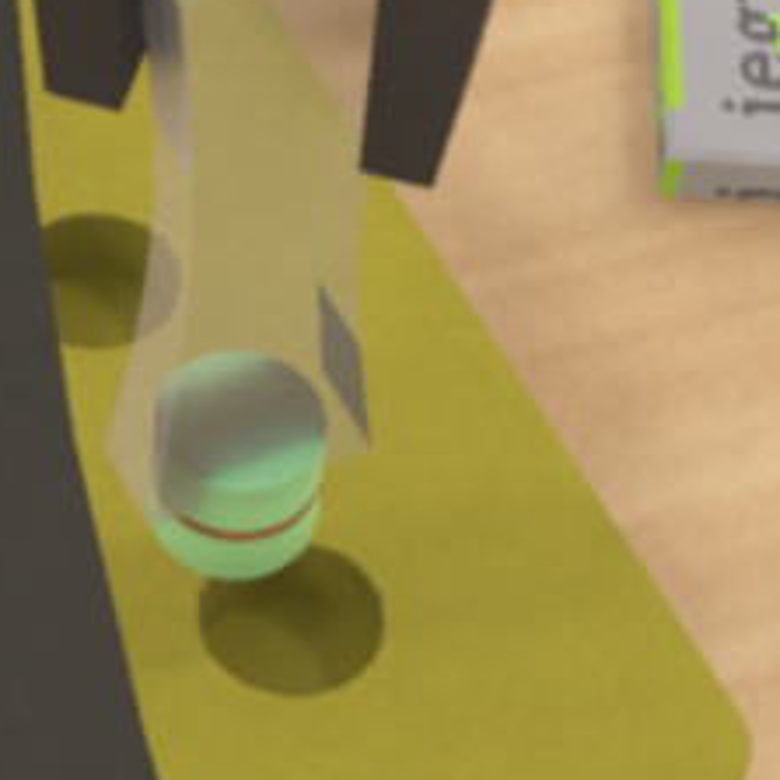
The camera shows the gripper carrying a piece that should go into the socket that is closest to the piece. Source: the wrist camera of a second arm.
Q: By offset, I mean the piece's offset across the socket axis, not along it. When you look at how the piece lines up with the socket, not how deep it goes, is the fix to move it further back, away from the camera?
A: No

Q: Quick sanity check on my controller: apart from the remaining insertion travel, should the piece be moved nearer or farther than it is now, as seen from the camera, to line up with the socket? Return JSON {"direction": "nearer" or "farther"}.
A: {"direction": "nearer"}
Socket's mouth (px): (291, 616)
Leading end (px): (232, 513)
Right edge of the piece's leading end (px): (311, 521)
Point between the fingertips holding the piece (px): (259, 91)
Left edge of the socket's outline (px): (199, 606)
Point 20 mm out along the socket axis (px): (312, 427)
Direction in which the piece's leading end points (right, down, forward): [0.02, 0.63, 0.77]
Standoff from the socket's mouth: 8.4 mm
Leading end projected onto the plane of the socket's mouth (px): (225, 589)
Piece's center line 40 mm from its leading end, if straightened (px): (269, 81)
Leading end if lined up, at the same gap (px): (299, 539)
